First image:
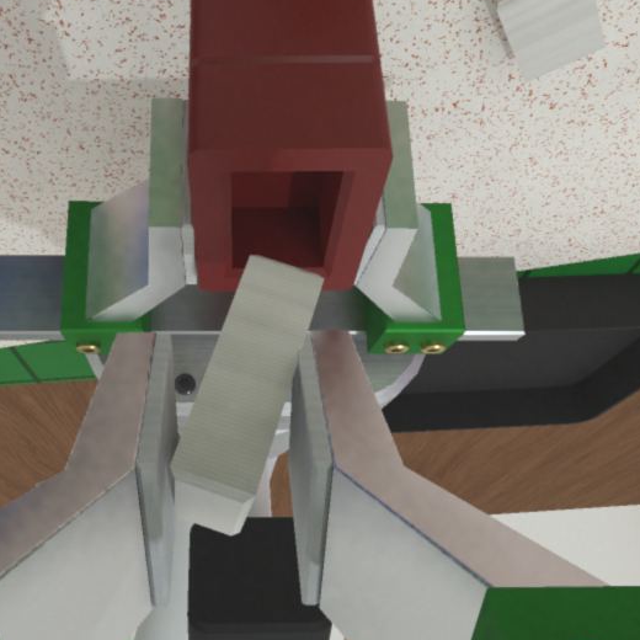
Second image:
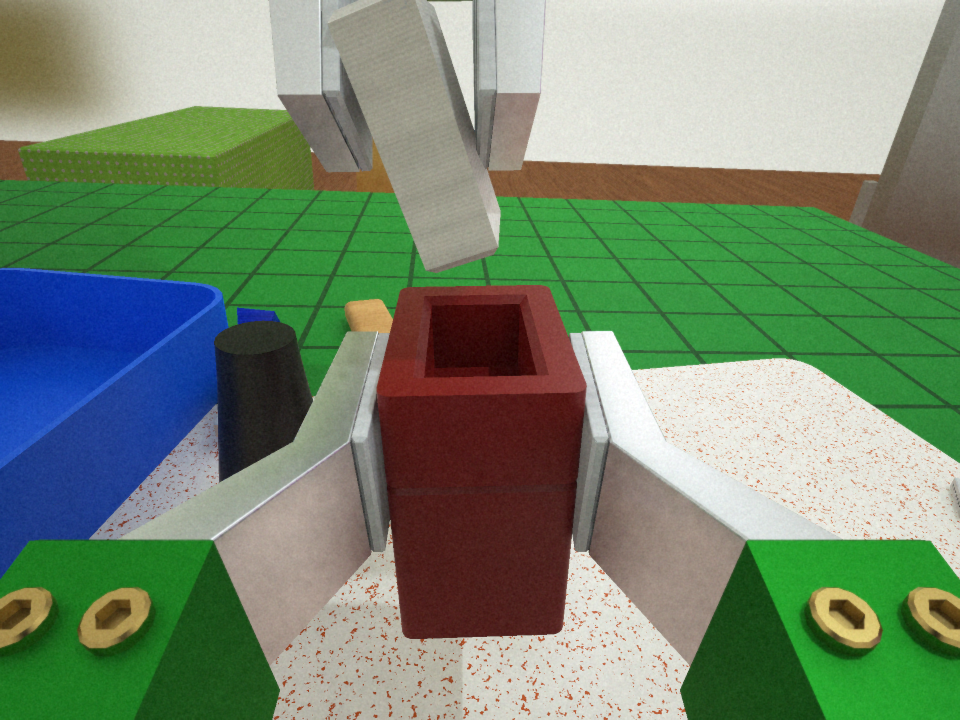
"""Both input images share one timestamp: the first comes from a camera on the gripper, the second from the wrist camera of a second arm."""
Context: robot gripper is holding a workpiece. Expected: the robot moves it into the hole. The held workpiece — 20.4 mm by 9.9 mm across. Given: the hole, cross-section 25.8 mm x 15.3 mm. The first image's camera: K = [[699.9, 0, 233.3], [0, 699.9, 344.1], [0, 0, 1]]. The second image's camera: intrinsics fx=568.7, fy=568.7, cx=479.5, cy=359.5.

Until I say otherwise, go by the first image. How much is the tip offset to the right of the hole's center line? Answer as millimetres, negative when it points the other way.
-1.0
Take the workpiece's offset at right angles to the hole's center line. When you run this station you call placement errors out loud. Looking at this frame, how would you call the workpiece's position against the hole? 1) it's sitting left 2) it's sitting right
1
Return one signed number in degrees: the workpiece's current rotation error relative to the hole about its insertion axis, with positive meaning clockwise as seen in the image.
4
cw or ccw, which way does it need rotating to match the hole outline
ccw
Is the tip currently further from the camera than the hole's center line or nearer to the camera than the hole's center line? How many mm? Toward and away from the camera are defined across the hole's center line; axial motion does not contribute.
Nearer, 2.1 mm
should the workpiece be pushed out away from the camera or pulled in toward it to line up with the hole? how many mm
pushed out away from the camera, 2.1 mm
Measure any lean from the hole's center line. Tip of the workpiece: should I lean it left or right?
Left.
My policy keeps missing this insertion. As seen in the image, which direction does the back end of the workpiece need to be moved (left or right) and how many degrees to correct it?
Right, 18 degrees
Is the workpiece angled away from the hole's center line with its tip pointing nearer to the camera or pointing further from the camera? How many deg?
Further, 4 degrees
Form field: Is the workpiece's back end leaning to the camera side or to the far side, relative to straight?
The back end leans 4° to the camera side.
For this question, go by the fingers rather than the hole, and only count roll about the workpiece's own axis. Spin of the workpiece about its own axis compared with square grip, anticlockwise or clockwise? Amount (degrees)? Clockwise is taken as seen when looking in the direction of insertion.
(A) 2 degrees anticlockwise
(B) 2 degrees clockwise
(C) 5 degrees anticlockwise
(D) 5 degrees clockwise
D
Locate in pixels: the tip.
[278, 300]
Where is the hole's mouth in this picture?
[282, 231]
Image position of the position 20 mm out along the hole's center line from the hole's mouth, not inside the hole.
[287, 352]
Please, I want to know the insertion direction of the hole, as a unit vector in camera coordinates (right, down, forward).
[-0.01, -0.91, 0.42]
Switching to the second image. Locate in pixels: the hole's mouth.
[478, 330]
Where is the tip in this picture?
[469, 244]
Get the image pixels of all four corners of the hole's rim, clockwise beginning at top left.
[431, 298], [519, 297], [538, 370], [423, 372]
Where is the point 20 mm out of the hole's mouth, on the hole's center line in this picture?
[477, 196]
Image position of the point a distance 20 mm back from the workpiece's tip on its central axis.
[417, 101]
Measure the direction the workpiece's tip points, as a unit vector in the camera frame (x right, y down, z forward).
[0.33, 0.85, 0.42]
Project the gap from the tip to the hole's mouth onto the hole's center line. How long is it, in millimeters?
12.8 mm
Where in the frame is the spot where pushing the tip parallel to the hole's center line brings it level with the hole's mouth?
[470, 324]
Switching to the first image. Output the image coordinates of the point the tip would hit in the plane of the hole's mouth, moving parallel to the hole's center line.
[275, 224]
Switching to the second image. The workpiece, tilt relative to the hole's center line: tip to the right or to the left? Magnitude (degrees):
Right, 19 degrees
